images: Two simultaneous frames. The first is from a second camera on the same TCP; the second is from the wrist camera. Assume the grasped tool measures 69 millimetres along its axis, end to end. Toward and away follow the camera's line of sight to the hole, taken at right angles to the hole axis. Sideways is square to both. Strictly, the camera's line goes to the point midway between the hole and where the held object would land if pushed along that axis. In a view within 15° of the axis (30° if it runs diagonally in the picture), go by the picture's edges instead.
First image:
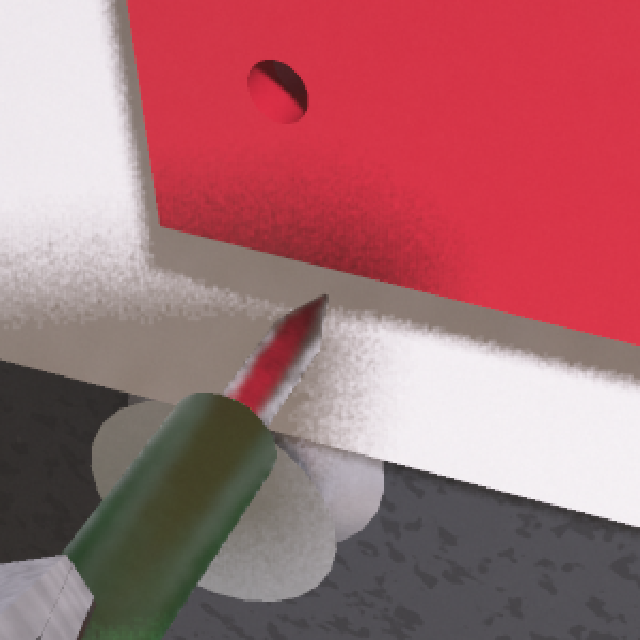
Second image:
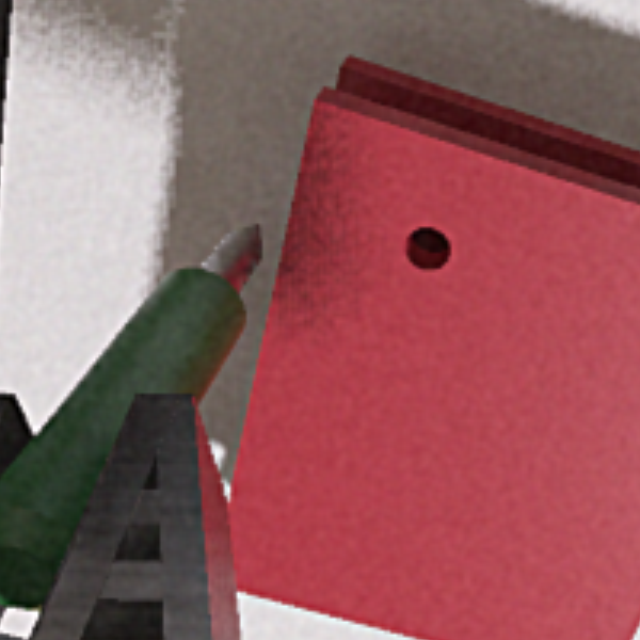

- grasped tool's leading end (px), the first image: (325, 296)
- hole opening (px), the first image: (278, 92)
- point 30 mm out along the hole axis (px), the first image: (118, 260)
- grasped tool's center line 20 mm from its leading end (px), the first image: (243, 411)
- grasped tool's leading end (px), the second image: (257, 226)
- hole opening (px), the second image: (427, 249)
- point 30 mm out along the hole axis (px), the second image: (388, 363)
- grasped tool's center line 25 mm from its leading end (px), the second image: (196, 314)
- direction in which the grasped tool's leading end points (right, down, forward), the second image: [0.04, -0.51, 0.86]
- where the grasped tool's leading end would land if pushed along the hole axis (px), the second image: (258, 226)
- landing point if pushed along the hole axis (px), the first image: (326, 296)
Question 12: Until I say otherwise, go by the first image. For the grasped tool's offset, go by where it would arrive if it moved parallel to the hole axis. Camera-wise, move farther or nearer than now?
Nearer
